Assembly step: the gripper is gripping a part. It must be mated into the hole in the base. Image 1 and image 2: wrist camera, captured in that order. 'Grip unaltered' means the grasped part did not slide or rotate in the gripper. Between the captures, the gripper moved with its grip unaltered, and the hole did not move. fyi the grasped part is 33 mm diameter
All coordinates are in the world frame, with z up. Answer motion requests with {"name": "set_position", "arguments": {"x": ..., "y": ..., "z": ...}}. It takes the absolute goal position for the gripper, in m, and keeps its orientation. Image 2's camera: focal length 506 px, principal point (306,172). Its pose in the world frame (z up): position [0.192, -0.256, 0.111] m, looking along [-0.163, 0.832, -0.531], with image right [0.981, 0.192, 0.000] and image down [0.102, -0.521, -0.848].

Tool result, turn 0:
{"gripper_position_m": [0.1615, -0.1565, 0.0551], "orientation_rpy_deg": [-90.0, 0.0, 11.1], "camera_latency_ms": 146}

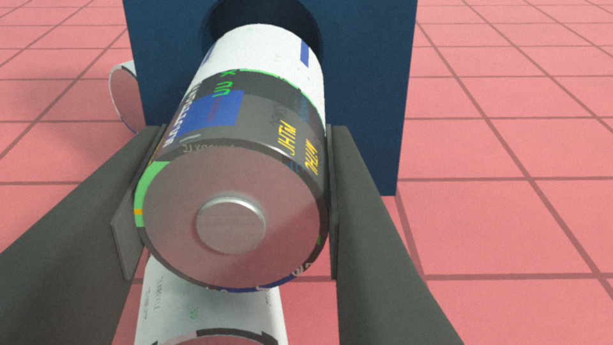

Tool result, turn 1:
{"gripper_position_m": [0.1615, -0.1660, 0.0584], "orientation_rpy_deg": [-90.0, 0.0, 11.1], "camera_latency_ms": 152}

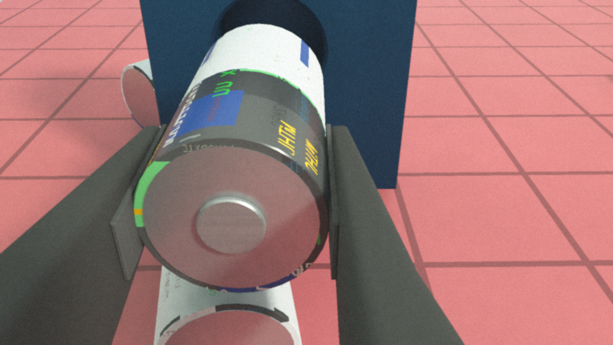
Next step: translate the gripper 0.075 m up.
{"name": "set_position", "arguments": {"x": 0.1615, "y": -0.1660, "z": 0.1334}}
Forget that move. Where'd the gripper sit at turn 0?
[0.1615, -0.1565, 0.0551]
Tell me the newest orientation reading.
[-90.0, 0.0, 11.1]
